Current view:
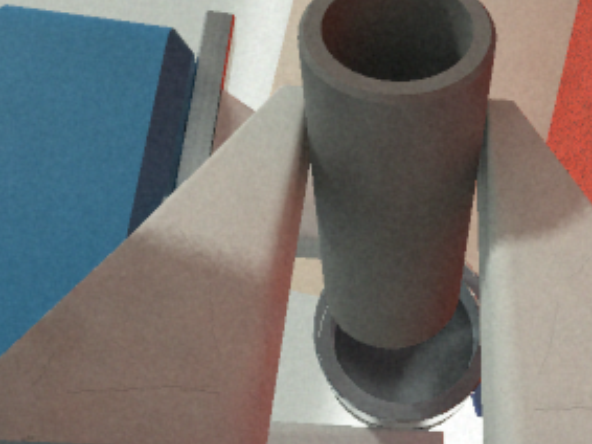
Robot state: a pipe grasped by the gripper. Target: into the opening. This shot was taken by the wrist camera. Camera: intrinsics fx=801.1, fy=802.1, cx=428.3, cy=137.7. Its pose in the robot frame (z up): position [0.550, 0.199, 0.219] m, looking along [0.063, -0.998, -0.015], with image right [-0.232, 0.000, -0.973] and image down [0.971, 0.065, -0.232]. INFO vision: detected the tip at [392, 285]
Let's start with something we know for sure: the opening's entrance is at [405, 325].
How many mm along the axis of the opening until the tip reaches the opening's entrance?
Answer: Can't tell exactly when looking along the axis: probably 0 to 13 mm. A look from the side would settle it.
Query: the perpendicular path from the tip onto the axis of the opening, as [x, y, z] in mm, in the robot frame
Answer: [3.8, 2.3, -3.2]
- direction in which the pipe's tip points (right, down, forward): [-0.04, 0.65, 0.76]
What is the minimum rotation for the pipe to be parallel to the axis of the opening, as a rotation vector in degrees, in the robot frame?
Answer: [-3, -1, -15]
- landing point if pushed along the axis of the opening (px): [392, 296]
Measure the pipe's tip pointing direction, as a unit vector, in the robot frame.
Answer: [0.69, -0.71, -0.12]
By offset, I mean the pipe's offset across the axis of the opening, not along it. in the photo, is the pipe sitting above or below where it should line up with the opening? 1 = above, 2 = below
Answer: 1
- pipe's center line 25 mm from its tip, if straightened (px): [393, 239]
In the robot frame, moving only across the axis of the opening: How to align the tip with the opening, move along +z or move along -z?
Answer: -z
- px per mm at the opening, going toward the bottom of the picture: 5.9
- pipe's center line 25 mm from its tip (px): [394, 194]
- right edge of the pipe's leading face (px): [459, 286]
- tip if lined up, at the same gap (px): [406, 316]
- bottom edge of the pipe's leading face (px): [391, 348]
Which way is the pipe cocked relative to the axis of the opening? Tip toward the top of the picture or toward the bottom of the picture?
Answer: down
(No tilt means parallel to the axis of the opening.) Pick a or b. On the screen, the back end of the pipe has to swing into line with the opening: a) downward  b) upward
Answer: a
